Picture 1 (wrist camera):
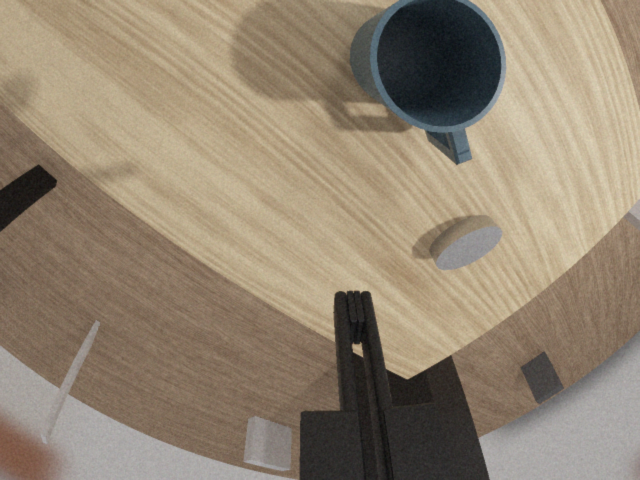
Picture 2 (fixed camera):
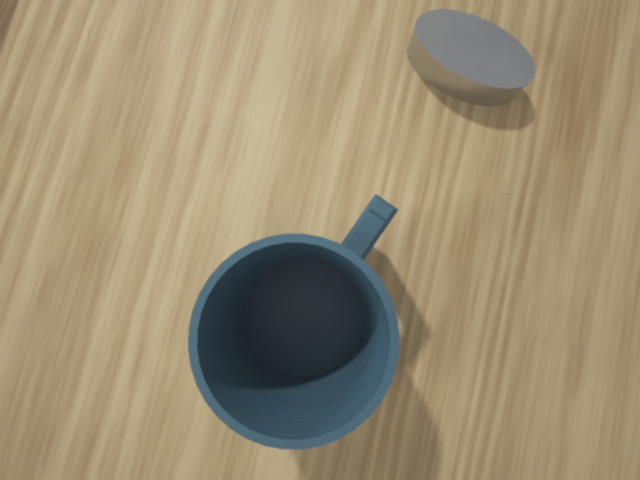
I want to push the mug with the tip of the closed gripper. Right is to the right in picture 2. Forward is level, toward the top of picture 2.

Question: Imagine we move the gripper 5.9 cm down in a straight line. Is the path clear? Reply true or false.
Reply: true
